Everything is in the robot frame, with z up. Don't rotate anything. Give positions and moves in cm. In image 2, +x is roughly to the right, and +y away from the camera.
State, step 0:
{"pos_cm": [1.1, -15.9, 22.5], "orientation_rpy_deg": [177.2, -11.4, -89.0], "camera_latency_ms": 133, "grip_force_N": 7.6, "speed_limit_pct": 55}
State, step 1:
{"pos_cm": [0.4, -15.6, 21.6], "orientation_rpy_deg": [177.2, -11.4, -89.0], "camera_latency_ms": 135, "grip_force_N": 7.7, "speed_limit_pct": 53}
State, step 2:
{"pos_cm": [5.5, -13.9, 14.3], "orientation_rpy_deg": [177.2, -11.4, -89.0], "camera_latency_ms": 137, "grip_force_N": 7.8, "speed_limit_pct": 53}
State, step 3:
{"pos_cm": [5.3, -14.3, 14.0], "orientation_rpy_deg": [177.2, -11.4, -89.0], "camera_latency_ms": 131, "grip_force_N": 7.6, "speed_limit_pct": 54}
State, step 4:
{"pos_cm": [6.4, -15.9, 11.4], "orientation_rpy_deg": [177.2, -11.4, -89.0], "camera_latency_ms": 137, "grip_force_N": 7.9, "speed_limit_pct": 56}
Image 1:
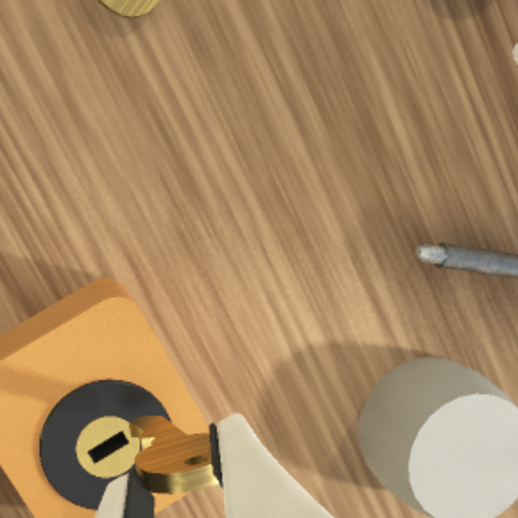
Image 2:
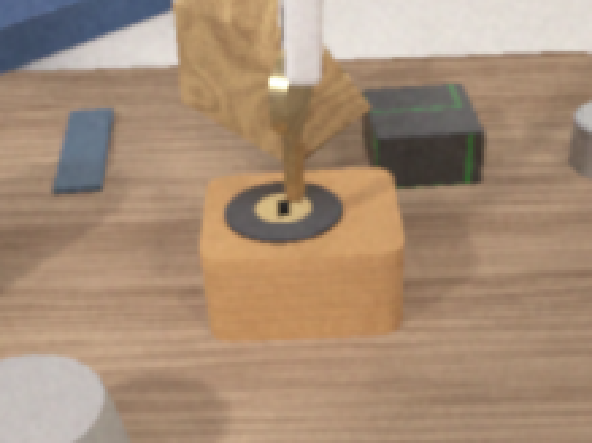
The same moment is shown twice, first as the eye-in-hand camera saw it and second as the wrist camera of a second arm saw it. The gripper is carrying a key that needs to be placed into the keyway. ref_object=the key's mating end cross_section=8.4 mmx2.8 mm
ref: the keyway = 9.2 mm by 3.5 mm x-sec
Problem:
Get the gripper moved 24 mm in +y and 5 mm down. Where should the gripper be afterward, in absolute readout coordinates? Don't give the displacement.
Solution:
[6.4, -13.5, 10.9]
